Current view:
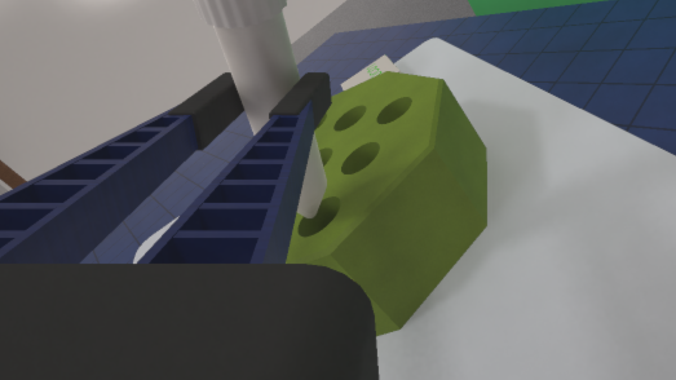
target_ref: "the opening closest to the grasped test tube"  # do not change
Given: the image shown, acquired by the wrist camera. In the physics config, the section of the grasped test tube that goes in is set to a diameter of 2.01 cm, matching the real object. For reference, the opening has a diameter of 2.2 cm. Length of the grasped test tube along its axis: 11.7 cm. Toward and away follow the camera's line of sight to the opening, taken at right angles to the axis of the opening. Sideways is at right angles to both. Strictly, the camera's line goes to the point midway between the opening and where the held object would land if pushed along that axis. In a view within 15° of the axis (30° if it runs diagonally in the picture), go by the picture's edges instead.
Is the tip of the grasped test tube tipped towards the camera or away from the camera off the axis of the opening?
Away
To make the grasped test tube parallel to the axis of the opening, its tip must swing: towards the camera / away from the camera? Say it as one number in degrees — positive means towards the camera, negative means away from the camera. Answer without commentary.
26
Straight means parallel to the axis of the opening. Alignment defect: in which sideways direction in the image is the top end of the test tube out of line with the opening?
Right
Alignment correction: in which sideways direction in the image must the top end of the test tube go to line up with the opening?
Left
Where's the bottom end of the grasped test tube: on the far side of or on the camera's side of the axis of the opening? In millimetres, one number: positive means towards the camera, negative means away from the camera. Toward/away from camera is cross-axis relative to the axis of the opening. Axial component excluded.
0.3
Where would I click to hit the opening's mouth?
(319,216)
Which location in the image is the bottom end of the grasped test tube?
(310,213)
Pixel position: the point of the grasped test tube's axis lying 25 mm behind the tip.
(298,175)
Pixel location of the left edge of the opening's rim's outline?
(298,234)
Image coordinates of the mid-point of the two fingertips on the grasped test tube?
(278,89)
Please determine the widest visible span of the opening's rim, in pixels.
54
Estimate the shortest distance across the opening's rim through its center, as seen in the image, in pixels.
24
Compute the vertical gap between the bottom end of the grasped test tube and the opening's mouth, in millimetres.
3.9
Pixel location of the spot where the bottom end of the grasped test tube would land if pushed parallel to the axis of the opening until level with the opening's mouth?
(315,219)
